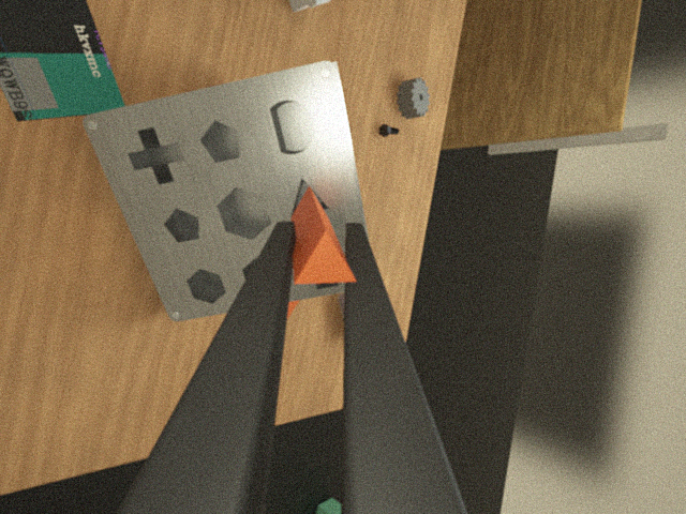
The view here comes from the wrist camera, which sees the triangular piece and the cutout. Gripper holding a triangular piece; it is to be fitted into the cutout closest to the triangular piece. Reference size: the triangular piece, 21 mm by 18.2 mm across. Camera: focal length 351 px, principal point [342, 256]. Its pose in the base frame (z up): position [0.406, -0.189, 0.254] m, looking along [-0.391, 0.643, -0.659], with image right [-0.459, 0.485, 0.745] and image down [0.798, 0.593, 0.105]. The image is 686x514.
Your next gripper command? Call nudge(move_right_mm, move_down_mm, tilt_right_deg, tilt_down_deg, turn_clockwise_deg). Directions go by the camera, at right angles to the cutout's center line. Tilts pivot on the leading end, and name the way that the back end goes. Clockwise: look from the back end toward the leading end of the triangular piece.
nudge(-2.0, -1.0, -9, 1, -13)

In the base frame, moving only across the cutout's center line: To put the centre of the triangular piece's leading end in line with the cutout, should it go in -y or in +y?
-y

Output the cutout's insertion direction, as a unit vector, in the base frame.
[-0.66, 0.37, -0.65]

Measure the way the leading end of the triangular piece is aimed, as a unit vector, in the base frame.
[-0.57, 0.31, -0.76]

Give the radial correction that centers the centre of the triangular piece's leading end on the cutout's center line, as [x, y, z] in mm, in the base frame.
[0.3, -1.8, -1.4]
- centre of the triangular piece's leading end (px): [309, 207]
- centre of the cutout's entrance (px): [307, 201]
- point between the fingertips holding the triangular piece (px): [320, 230]
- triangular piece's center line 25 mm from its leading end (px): [312, 218]
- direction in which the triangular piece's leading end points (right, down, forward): [-0.15, -0.35, 0.92]

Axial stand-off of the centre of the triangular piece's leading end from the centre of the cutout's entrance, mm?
Can't tell exactly from nearly end-on: roughly 4 to 26 mm. A look from the side would help.
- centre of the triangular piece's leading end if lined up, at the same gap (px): [305, 205]
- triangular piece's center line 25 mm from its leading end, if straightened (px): [304, 219]
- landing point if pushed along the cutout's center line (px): [310, 203]
